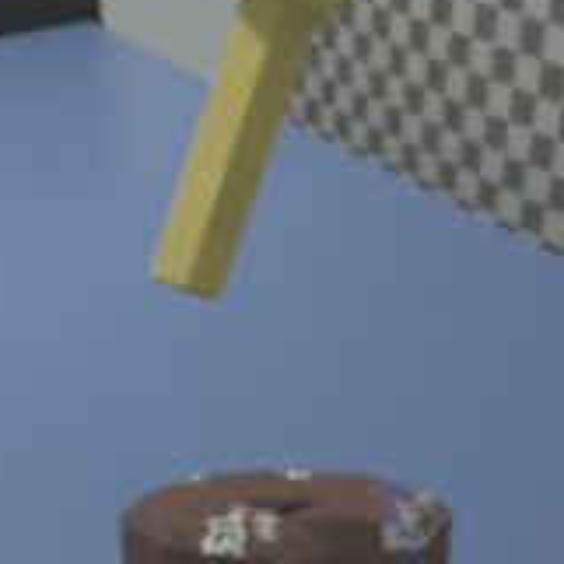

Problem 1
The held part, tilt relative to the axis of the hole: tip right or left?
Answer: left
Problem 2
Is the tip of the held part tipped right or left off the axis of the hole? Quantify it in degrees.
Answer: left, 19.6°
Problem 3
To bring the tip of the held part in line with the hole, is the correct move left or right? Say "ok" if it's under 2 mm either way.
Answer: right
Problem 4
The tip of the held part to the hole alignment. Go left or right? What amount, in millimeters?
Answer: right, 13 mm
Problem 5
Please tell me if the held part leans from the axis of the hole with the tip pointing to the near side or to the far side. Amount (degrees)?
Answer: near side, 1.9°
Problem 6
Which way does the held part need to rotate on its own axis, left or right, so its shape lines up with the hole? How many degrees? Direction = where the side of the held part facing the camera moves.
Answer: left, 2.1°
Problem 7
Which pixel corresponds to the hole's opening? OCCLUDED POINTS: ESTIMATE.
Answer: (281, 505)
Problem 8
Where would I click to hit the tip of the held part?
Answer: (183, 290)
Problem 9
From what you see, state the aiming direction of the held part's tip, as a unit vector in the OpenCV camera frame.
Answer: [-0.34, 0.92, 0.18]
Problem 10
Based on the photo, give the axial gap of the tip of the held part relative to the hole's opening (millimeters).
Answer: 28 mm
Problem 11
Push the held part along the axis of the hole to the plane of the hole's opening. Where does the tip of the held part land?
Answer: (184, 501)
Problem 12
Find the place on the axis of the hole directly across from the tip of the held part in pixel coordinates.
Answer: (284, 291)
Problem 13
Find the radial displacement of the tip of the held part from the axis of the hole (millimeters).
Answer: 13 mm
